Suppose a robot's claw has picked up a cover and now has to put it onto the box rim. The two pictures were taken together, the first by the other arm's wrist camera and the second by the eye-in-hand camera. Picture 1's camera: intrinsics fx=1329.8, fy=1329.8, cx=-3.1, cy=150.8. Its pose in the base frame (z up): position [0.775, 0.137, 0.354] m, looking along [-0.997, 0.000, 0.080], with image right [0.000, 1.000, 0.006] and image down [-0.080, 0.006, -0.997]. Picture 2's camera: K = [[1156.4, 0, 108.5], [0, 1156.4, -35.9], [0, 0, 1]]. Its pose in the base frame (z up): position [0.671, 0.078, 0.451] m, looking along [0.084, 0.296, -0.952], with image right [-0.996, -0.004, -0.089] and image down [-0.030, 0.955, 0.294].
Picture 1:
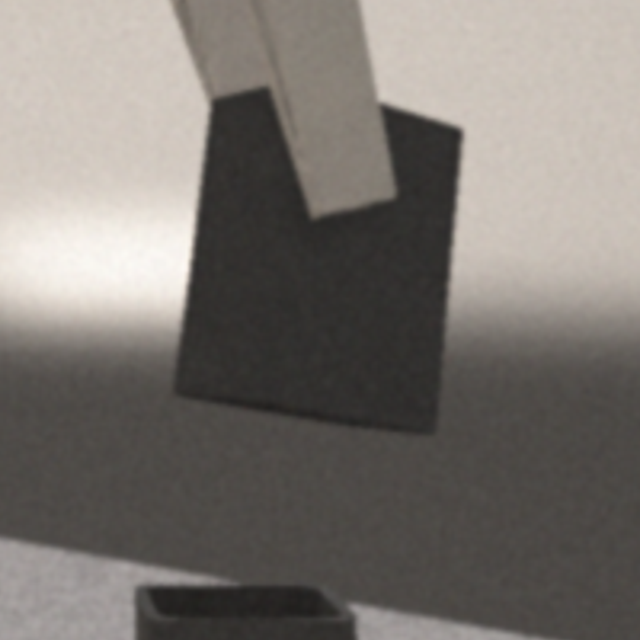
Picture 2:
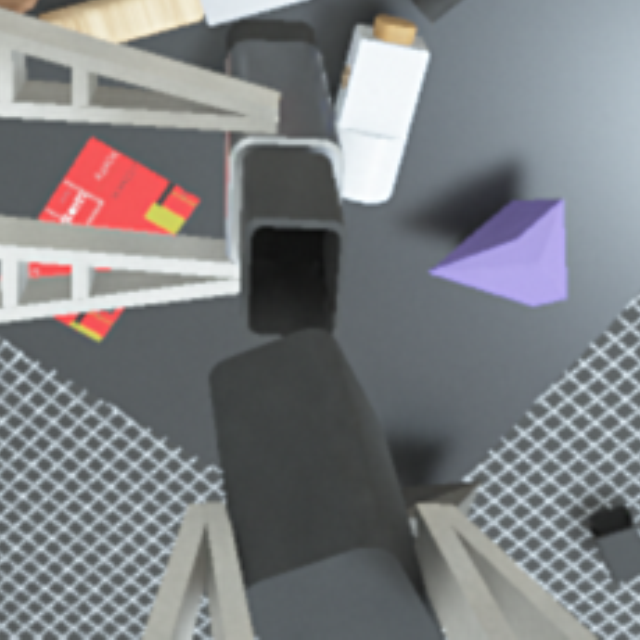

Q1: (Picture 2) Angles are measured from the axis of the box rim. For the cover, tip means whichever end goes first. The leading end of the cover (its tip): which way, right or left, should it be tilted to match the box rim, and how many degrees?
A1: Right, 5.2°
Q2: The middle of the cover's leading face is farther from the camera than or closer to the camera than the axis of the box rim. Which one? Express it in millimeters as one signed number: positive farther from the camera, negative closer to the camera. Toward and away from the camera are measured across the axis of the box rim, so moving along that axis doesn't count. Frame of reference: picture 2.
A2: 5.3
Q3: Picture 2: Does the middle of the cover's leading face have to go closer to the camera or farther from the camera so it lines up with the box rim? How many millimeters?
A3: 5.3 mm closer
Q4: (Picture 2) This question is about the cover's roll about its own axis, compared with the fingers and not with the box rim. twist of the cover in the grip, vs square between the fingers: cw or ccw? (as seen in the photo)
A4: ccw
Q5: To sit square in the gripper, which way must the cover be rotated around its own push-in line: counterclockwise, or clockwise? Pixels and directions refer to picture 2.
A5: It must be rotated clockwise, by 26.2 degrees.
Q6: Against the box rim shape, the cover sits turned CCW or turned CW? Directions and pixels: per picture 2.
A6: CCW
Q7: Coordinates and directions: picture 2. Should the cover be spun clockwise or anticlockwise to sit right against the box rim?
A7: clockwise
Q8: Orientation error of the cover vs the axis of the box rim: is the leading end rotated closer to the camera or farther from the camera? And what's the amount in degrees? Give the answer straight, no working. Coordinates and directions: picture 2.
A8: 9.9° closer
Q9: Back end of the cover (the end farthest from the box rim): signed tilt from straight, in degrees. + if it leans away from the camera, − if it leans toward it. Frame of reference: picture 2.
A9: 9.9°
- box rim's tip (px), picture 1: [240, 601]
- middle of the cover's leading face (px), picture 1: [302, 415]
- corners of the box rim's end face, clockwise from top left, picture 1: [131, 583], [325, 583], [362, 620], [147, 620]
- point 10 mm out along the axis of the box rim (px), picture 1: [239, 482]
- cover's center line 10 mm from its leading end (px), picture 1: [314, 300]
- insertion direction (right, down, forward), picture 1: [0.00, 1.00, -0.08]
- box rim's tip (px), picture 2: [293, 282]
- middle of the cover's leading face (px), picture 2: [296, 402]
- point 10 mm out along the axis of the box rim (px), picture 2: [298, 330]
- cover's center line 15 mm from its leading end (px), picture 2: [321, 519]
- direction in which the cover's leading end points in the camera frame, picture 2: [-0.03, -0.44, 0.90]
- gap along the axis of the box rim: 15.7 mm
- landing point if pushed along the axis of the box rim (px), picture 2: [287, 320]
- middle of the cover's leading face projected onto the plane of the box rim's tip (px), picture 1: [305, 602]
